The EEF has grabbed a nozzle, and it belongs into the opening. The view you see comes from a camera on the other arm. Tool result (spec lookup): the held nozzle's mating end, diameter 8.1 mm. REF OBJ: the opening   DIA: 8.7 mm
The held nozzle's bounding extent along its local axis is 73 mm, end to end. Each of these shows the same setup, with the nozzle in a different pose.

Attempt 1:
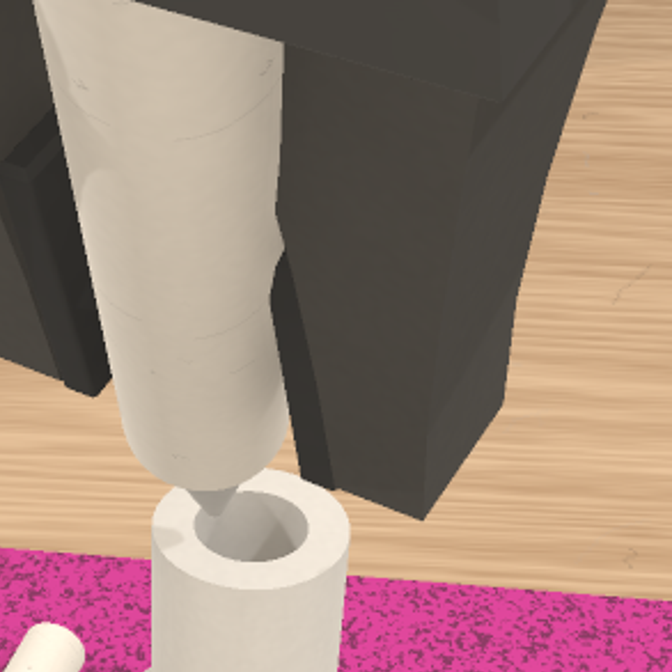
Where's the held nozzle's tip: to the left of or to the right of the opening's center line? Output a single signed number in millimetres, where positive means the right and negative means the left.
-2.8

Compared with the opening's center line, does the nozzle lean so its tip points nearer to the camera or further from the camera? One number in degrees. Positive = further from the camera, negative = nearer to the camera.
33
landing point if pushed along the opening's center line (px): (212, 560)

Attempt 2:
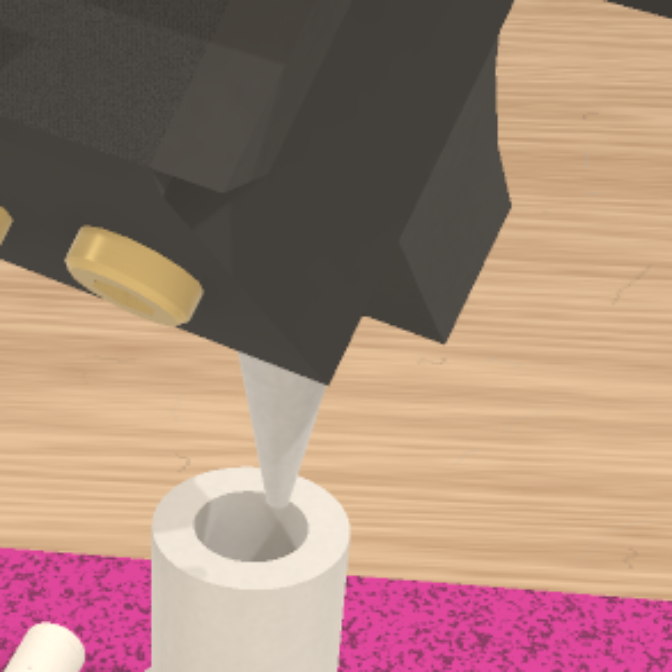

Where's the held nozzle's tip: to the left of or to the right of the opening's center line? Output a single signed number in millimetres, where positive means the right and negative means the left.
1.9

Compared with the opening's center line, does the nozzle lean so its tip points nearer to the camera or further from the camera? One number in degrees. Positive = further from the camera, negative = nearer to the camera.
0
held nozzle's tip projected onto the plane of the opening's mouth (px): (274, 557)

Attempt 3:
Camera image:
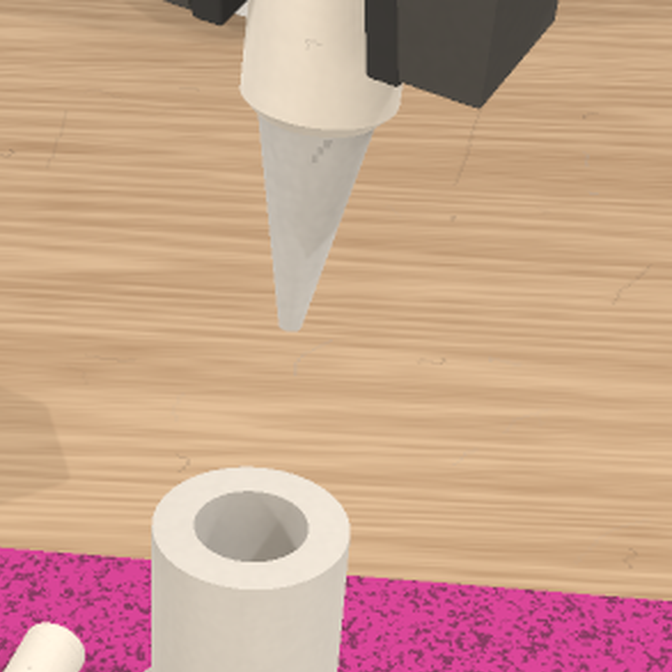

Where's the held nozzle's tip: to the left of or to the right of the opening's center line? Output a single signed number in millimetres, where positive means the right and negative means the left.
2.0

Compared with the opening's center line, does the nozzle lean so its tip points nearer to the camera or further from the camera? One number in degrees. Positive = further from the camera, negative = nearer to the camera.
-2
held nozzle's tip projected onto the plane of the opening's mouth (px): (279, 494)

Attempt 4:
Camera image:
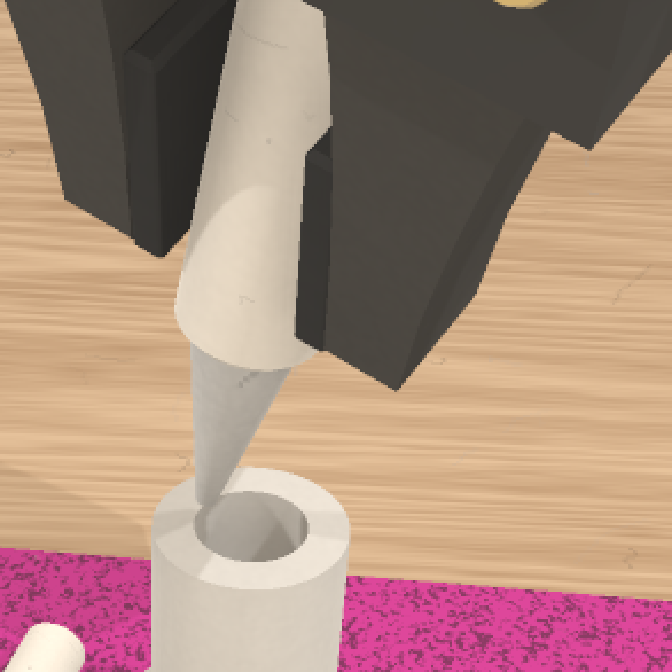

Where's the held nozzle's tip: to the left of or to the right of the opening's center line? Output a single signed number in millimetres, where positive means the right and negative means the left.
-3.5

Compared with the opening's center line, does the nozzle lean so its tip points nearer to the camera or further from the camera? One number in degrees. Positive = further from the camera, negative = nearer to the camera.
6
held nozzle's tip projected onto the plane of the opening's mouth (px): (205, 511)

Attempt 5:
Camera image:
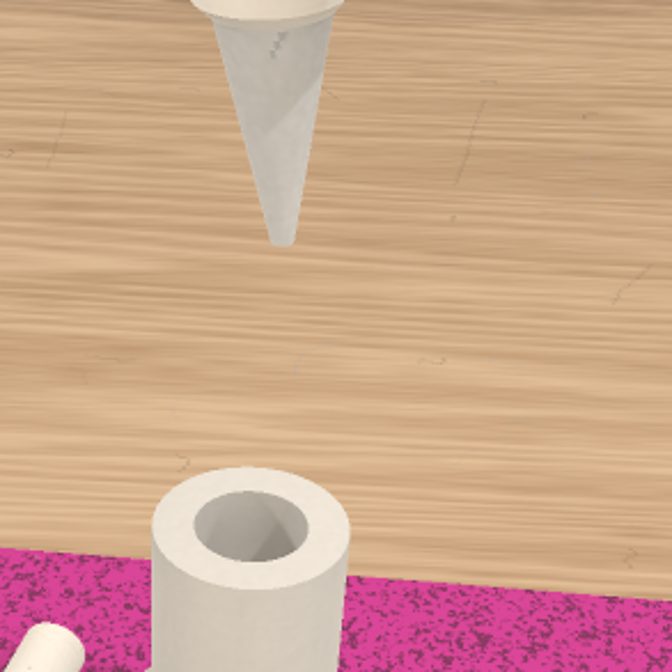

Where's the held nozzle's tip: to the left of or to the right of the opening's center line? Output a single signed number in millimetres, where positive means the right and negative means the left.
1.2

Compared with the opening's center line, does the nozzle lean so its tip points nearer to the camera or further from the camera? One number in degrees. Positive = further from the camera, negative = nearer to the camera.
-4
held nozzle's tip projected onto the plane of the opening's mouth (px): (268, 486)

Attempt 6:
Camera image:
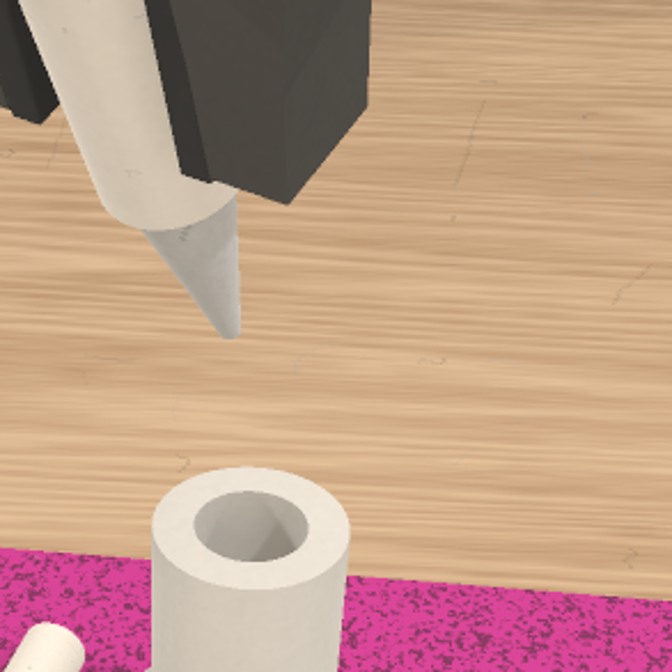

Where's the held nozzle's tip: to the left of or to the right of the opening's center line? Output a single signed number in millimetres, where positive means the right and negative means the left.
-2.2

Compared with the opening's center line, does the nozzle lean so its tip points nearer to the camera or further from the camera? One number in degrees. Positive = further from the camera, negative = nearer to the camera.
20
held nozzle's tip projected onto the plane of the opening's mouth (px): (225, 461)

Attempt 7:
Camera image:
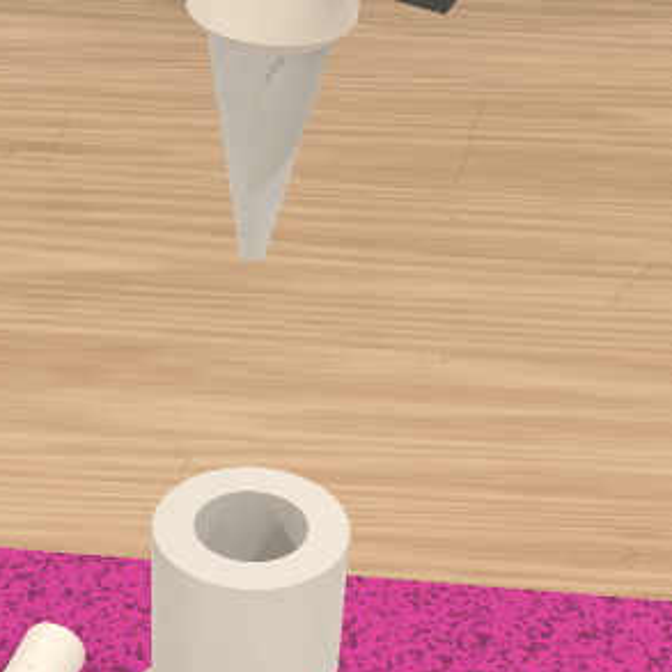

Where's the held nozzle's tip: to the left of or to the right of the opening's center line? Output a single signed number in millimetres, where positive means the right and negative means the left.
-0.8

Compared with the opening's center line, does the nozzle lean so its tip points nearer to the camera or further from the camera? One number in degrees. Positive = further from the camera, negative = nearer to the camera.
1
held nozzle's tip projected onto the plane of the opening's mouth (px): (240, 516)

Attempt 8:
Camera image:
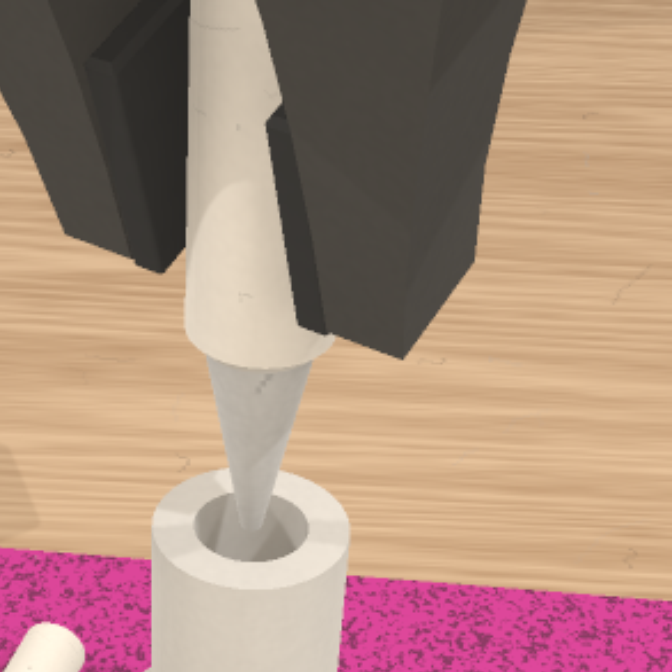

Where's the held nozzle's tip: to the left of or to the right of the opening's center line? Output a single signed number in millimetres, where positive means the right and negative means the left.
0.0

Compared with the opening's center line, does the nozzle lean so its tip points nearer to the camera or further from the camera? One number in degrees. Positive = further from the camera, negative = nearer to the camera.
0
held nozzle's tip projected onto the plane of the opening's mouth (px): (251, 525)
